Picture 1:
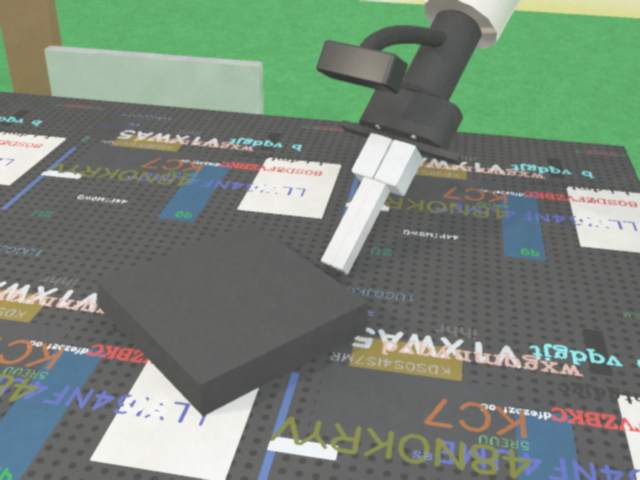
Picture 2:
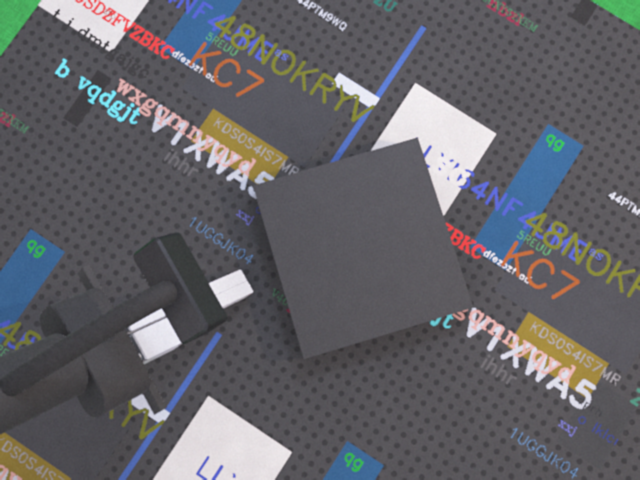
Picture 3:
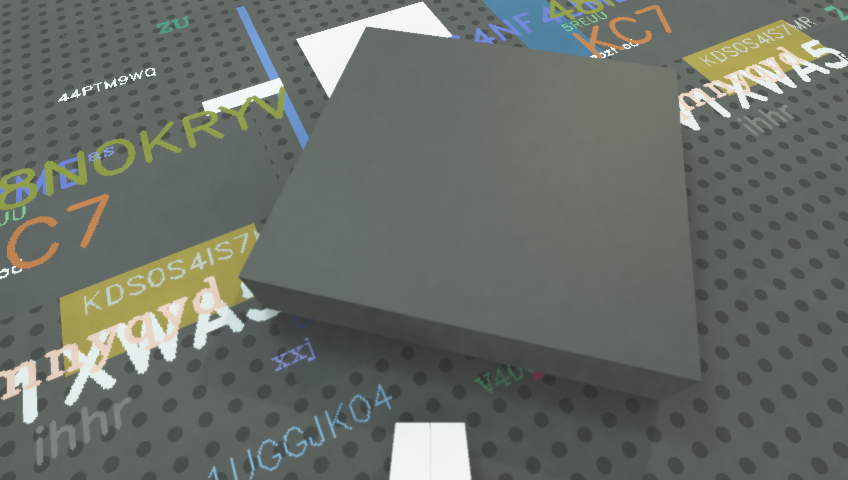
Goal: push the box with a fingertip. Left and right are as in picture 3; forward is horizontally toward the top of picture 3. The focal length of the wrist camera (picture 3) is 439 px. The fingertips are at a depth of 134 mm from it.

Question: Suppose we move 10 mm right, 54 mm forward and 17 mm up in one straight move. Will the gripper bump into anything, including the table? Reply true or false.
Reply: true
